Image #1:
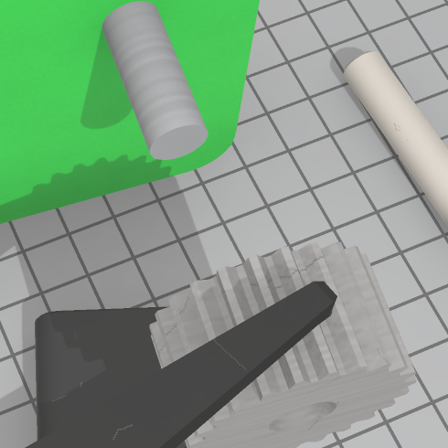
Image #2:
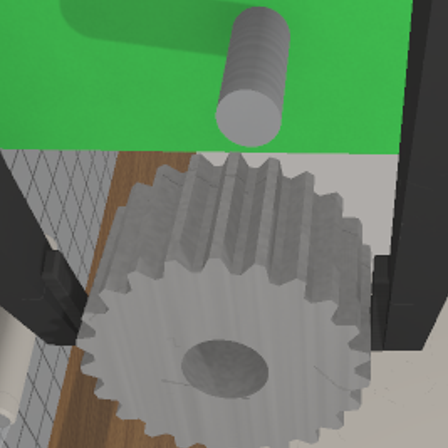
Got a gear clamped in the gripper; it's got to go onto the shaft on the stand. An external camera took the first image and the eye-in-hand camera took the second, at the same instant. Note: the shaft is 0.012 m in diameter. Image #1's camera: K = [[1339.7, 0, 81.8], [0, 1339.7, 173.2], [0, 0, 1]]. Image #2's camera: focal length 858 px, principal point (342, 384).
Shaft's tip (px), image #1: (178, 142)
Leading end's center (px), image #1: (258, 298)
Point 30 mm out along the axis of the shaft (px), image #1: (232, 277)
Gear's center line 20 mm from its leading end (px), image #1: (296, 400)
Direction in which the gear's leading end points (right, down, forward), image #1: [-0.27, -0.85, 0.46]
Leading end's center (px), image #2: (242, 263)
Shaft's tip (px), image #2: (248, 119)
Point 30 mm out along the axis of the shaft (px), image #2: (232, 225)
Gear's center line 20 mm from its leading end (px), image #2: (227, 355)
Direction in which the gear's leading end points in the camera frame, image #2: [0.03, -0.75, 0.66]
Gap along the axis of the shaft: 36.0 mm
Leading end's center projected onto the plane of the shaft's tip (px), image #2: (259, 131)
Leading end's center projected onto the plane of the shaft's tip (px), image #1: (192, 134)
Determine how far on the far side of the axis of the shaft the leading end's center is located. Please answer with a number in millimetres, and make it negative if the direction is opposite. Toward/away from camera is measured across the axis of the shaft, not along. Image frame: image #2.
2.2
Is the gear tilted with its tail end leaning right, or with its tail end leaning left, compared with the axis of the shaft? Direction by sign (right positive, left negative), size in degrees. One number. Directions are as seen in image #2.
-1
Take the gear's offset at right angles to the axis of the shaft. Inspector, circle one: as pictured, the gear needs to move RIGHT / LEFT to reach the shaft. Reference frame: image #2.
Left
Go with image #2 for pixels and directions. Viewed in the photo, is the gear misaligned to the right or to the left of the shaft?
Right
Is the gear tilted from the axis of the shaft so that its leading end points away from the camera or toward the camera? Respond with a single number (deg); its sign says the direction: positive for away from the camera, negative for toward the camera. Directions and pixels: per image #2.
1
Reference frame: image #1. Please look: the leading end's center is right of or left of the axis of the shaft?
Right
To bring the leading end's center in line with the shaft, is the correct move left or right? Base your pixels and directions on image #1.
Left
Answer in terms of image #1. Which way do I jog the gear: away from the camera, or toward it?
away
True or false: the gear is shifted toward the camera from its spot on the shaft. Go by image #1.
True
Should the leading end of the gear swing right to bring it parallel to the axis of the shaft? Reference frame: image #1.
No
